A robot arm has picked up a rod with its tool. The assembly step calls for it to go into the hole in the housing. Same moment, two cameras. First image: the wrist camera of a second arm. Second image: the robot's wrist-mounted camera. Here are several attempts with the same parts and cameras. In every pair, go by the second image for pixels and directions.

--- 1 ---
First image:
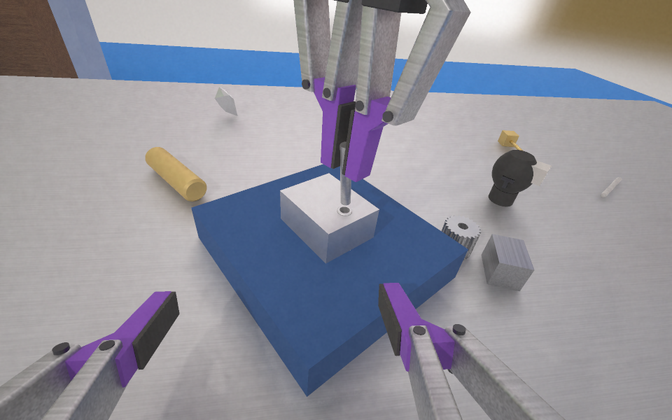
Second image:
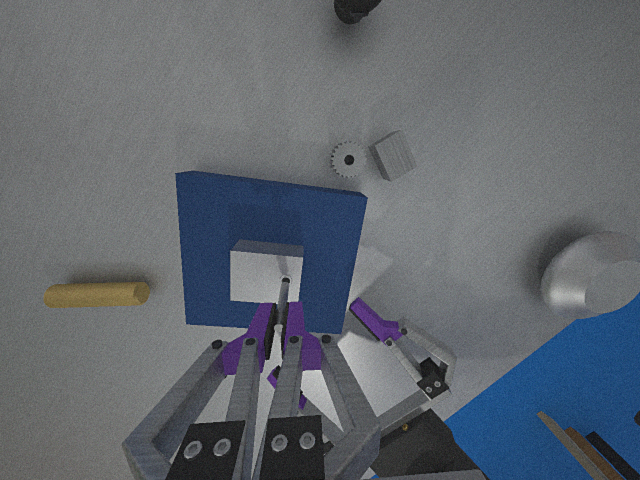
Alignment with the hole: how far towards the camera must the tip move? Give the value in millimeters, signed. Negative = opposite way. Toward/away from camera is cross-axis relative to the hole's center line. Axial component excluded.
0.0

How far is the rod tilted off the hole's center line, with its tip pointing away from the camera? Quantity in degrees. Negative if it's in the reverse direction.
-8
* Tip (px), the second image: x=285, y=285
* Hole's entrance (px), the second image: x=285, y=281

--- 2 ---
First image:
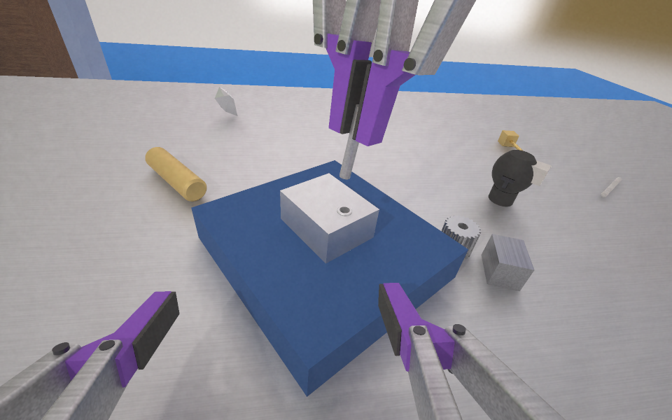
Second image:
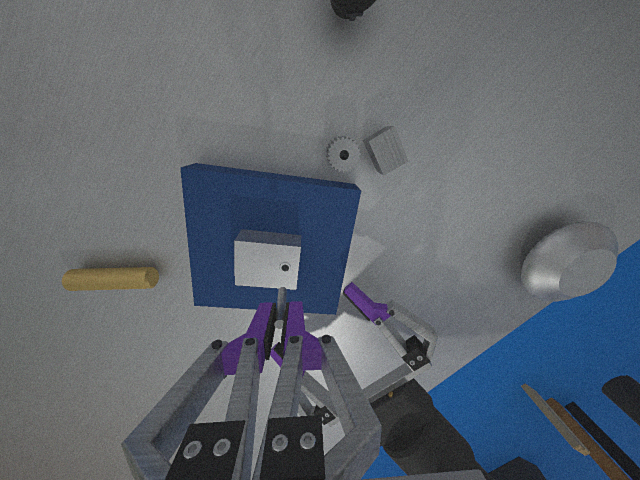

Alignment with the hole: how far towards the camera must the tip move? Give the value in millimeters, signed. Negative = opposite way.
+3.7

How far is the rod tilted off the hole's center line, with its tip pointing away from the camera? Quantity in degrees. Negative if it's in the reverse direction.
+7
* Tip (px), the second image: x=282, y=290
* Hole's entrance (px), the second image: x=285, y=268

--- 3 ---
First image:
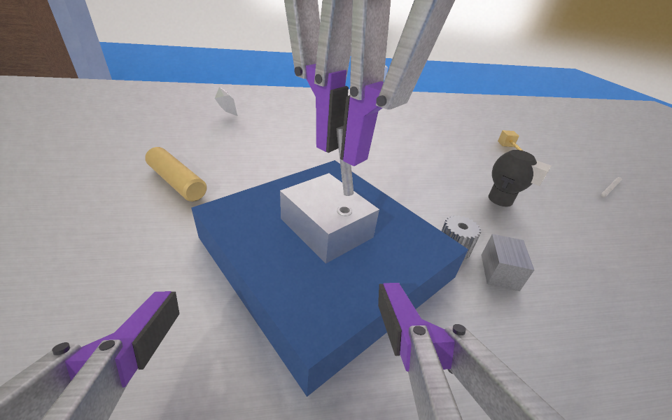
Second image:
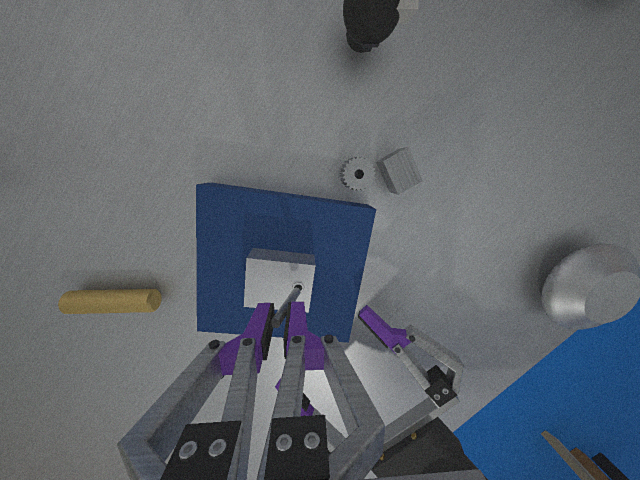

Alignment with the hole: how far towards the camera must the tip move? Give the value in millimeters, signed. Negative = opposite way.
-2.8
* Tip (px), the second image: x=296, y=291
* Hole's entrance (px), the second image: x=298, y=288

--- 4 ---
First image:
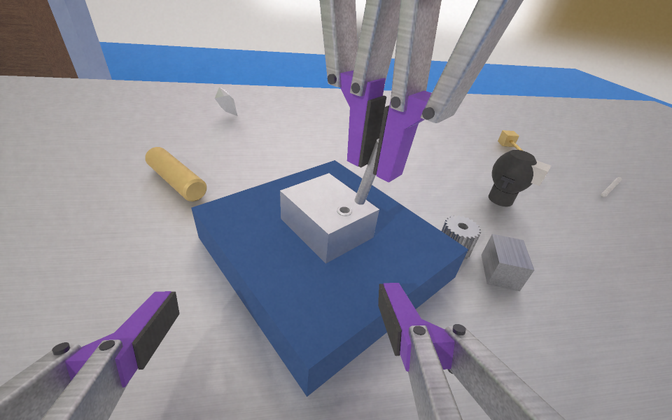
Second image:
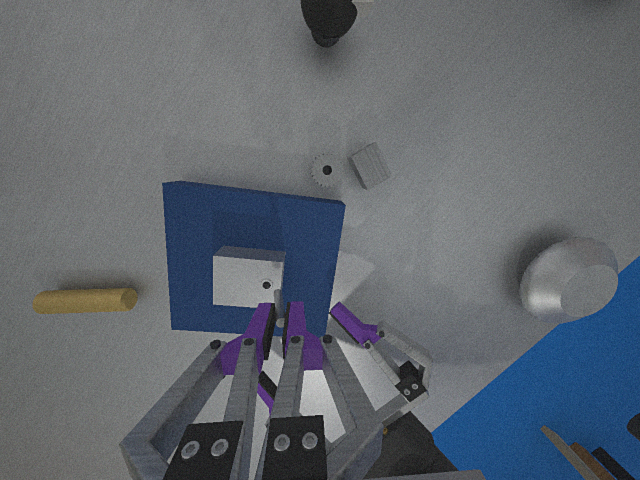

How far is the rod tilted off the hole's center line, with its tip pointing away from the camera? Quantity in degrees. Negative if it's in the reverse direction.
+6
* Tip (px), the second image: x=277, y=292
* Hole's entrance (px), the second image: x=266, y=285
